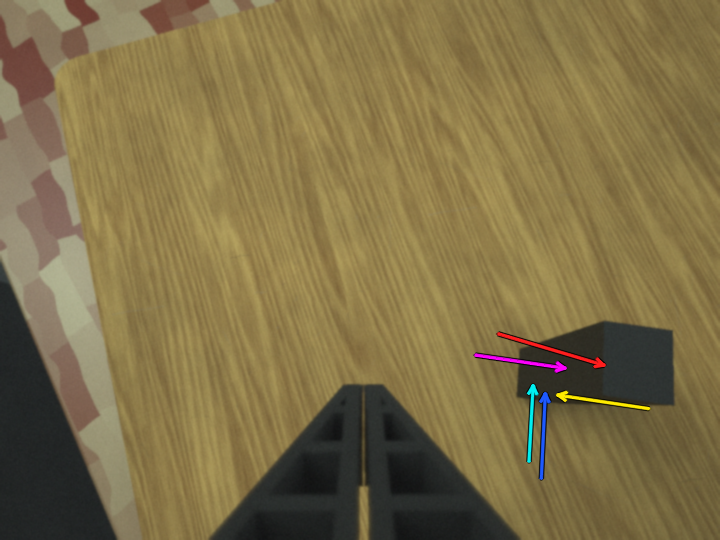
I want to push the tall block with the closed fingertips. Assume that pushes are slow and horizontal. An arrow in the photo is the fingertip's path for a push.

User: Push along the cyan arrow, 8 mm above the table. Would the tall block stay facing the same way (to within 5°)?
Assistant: No.
